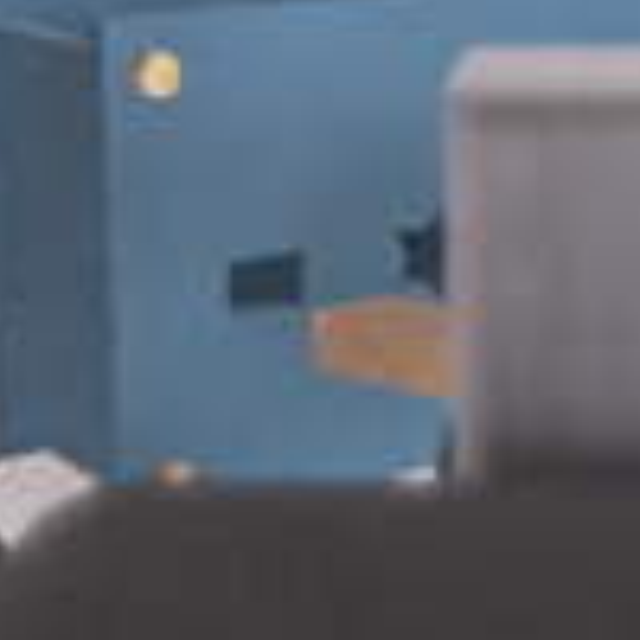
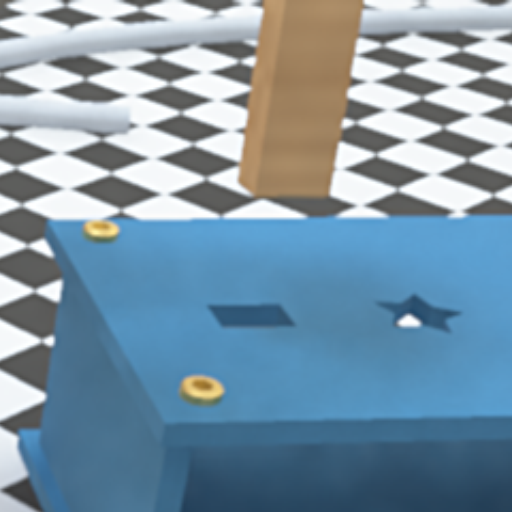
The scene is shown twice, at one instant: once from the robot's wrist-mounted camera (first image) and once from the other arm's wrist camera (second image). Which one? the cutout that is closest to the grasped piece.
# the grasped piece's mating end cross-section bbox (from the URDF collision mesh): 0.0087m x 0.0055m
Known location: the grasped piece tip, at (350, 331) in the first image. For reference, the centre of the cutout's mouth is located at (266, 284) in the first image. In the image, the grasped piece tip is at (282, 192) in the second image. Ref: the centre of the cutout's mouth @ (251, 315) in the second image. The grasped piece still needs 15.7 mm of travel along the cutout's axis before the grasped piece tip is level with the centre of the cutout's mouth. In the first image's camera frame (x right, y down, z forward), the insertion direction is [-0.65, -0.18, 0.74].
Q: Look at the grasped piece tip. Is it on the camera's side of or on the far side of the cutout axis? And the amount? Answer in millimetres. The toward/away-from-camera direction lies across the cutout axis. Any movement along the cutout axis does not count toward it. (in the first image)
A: far side, 1 mm

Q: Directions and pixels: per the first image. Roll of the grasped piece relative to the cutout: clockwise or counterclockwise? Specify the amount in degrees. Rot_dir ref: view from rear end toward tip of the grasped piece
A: counterclockwise, 1°

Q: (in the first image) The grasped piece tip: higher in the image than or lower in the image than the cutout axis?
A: lower

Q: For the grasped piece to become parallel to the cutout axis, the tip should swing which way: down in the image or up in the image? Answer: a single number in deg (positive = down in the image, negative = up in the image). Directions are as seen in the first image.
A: -6

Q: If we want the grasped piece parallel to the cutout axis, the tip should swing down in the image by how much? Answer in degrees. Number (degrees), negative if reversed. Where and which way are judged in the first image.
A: -6

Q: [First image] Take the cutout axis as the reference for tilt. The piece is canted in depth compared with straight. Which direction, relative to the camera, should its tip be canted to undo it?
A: Toward the camera

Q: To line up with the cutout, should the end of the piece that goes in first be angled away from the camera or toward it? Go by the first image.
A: toward
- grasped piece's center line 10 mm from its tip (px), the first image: (409, 343)
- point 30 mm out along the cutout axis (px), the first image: (438, 351)
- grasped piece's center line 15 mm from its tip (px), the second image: (305, 53)
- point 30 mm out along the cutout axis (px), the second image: (305, 60)
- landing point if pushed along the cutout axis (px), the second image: (254, 321)
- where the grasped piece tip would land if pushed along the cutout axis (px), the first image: (266, 297)

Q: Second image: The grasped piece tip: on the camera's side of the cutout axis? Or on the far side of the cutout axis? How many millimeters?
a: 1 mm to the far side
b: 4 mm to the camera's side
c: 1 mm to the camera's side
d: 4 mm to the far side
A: c

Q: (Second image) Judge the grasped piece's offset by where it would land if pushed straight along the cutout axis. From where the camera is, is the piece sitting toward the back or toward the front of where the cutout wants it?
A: front
